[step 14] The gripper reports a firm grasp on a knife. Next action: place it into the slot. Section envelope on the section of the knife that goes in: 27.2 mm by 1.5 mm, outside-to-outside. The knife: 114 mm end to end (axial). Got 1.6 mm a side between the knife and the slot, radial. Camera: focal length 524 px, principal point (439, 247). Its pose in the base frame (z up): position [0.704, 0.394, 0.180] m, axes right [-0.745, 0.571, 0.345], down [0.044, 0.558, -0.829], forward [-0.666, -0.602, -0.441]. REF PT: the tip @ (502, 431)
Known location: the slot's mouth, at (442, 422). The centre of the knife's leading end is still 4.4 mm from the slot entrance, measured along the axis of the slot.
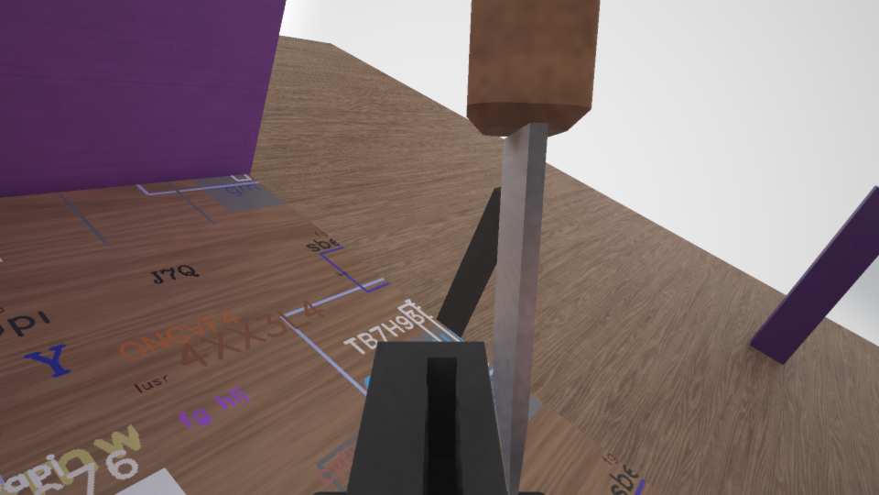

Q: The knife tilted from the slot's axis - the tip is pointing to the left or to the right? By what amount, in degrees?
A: left, 1°
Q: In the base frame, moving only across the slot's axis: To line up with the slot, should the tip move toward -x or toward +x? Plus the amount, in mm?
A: +x, 0.8 mm
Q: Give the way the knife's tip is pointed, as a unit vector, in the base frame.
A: [-0.03, 0.43, -0.90]
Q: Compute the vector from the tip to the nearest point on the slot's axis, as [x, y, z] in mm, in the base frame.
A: [0.8, -9.2, -3.1]
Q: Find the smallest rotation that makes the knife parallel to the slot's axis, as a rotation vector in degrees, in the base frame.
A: [-8, 9, 4]
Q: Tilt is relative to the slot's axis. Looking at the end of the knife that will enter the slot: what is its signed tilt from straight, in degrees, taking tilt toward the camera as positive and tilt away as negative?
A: 12°
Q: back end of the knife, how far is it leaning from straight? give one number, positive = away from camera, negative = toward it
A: +12°
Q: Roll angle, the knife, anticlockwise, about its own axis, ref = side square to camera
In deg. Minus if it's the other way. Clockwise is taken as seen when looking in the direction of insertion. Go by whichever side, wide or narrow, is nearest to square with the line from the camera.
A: 6
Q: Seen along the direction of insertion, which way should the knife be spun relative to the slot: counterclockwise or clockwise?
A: It should be spun counterclockwise.
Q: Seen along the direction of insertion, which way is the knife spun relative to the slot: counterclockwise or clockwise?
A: It's spun clockwise.
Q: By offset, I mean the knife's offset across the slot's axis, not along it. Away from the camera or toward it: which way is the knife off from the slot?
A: toward
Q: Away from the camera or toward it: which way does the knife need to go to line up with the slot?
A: away
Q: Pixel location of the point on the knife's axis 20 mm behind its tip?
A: (512, 262)
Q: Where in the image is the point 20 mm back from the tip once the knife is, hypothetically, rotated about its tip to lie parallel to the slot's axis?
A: (511, 274)
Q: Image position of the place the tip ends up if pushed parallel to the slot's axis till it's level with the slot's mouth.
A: (501, 461)
